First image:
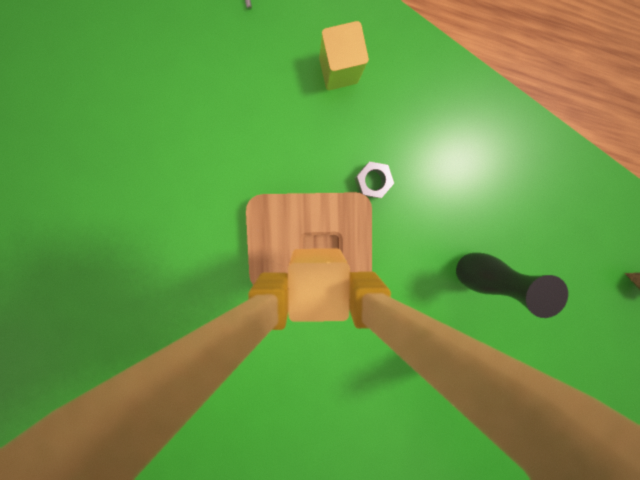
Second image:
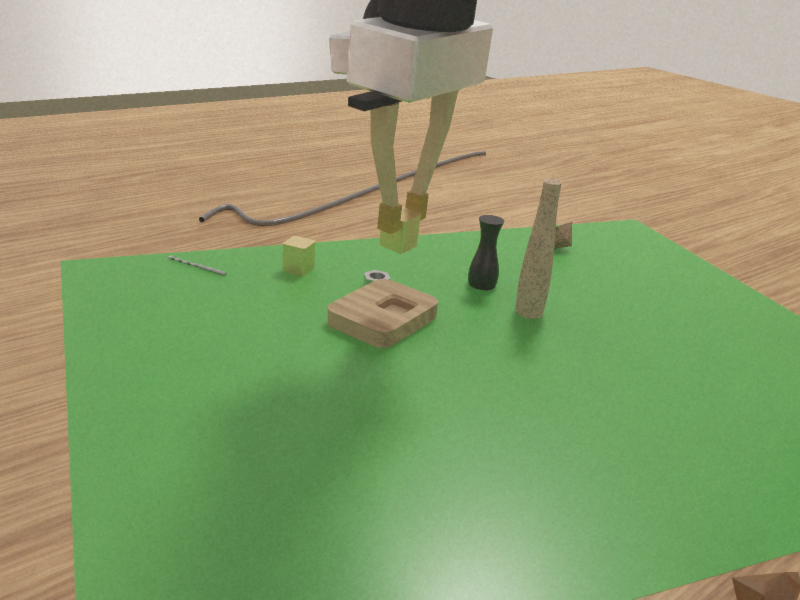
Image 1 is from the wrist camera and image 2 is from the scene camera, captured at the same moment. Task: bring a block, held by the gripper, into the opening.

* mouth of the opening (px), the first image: [321, 253]
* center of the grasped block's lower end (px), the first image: [317, 272]
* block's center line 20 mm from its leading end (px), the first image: [318, 288]
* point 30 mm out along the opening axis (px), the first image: [325, 263]
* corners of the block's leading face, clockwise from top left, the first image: [292, 248], [341, 248], [341, 295], [293, 296]
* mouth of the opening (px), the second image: [396, 304]
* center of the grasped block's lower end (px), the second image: [398, 245]
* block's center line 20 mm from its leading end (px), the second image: [401, 219]
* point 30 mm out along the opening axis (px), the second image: [400, 266]
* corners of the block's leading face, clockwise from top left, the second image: [377, 244], [395, 236], [418, 245], [400, 254]
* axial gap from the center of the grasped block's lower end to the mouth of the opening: 48.4 mm
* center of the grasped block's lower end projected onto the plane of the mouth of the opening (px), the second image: [392, 306]
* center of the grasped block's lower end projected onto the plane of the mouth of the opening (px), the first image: [312, 253]

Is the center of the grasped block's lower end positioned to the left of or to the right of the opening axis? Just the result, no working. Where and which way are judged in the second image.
left

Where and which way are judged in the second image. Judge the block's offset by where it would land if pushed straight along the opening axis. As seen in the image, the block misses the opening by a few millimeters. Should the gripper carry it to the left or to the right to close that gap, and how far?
To the right, 3.0 mm

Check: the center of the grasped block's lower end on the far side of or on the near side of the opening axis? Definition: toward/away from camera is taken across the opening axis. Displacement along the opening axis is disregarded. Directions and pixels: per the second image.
near side

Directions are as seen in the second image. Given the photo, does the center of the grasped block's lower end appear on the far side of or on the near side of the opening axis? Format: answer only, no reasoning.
near side

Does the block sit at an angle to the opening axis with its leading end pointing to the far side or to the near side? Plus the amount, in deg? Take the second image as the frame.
far side, 3°
